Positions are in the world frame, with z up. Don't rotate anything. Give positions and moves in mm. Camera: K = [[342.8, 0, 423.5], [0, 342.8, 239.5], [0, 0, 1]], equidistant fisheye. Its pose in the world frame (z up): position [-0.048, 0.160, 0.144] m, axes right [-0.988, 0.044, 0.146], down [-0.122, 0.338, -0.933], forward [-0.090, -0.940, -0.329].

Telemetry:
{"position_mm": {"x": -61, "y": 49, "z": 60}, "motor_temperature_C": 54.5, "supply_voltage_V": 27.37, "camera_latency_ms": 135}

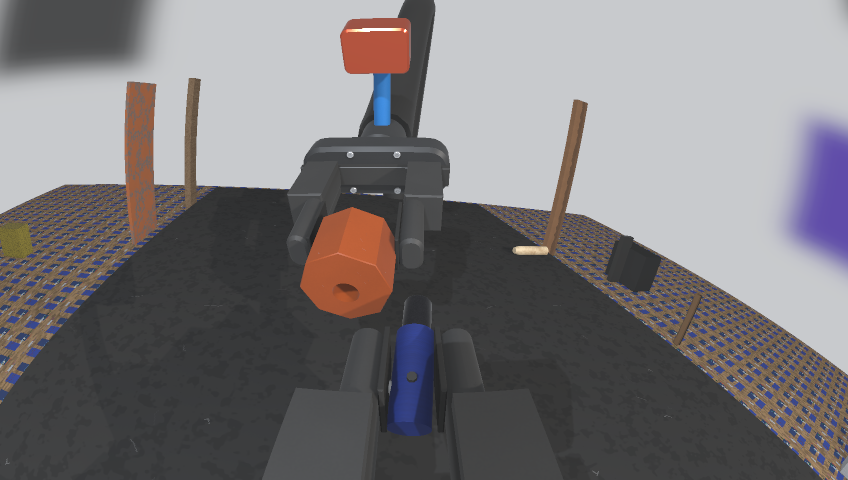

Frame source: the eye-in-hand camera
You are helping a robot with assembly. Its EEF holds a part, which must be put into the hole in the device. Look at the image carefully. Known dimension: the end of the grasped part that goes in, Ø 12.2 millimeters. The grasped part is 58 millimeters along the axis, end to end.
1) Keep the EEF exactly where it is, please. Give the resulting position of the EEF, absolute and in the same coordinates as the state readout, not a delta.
{"x": -61, "y": 49, "z": 60}
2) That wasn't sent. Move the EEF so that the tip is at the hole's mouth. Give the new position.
{"x": -27, "y": 39, "z": 55}
